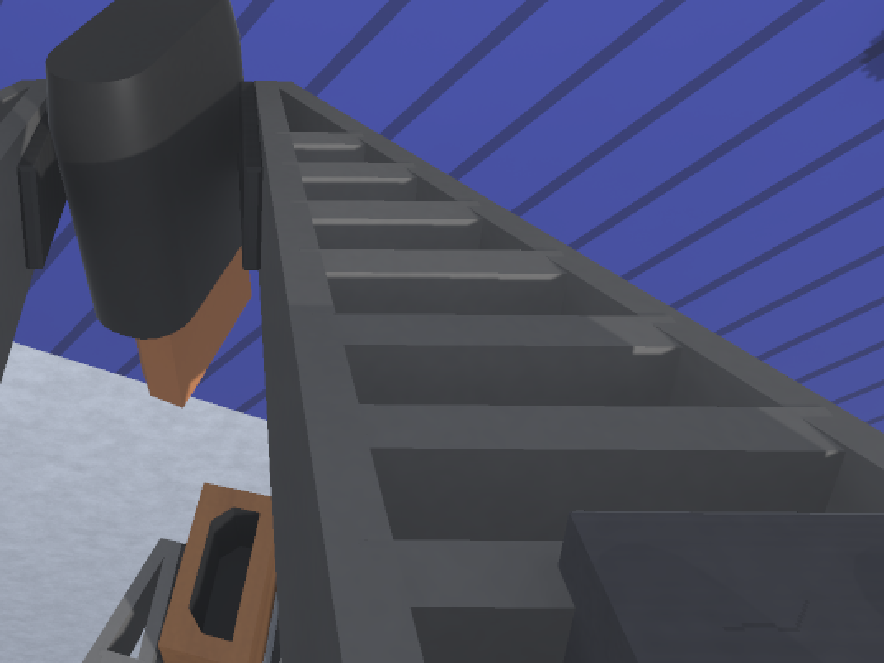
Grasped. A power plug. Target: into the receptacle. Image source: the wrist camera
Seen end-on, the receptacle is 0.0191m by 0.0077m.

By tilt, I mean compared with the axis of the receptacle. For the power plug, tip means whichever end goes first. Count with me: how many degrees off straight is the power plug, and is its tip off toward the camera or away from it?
5 degrees, toward the camera.

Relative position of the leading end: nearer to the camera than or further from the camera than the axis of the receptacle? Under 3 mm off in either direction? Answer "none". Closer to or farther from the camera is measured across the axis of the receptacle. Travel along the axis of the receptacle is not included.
further

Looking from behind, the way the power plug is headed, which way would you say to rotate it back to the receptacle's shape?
Counterclockwise.

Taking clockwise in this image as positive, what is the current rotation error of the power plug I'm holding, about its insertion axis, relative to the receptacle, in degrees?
+12°

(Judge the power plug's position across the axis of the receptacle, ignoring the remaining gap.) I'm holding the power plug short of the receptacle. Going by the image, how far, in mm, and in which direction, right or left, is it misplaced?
3 mm, right

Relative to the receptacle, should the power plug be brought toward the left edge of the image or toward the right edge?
It should be brought toward the left edge.

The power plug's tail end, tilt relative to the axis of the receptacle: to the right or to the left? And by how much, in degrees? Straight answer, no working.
1° right

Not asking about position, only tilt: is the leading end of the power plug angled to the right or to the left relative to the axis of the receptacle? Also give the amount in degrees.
1° left

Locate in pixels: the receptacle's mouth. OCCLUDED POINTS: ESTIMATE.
(223, 567)

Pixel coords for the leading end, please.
(194, 340)

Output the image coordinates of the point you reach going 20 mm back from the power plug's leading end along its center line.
(174, 219)

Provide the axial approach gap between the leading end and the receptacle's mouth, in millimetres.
52

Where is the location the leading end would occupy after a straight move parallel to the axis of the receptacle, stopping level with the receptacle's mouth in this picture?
(232, 535)
